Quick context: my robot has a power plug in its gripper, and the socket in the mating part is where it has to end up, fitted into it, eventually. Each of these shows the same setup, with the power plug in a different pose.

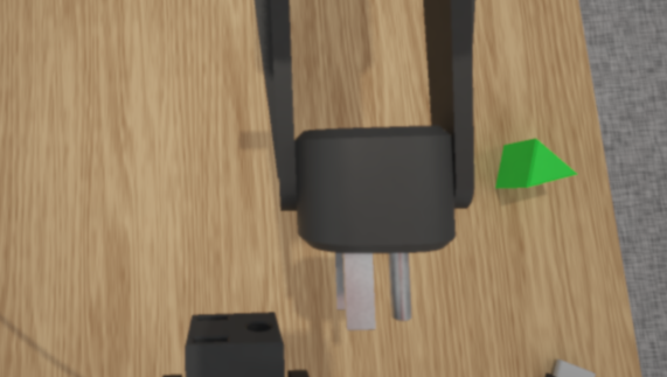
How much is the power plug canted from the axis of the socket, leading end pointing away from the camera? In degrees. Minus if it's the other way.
0

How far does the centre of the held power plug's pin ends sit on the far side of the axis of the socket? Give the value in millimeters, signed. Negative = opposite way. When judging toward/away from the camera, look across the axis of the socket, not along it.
6.7

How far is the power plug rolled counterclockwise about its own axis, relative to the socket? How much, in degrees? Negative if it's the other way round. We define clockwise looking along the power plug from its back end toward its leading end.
-3

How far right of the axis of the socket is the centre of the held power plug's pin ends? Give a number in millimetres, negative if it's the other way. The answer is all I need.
33.4

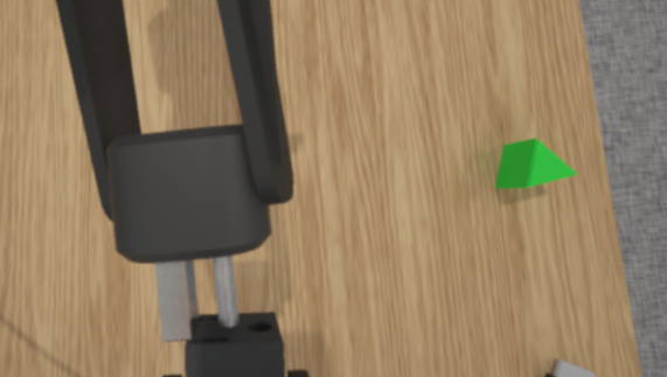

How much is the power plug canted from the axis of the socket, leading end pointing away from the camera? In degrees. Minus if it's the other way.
0

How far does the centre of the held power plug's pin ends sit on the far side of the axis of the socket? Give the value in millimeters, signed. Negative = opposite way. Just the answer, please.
-1.1

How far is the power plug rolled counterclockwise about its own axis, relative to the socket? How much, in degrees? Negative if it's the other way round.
-4

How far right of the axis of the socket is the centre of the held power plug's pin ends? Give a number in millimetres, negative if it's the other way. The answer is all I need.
-6.9
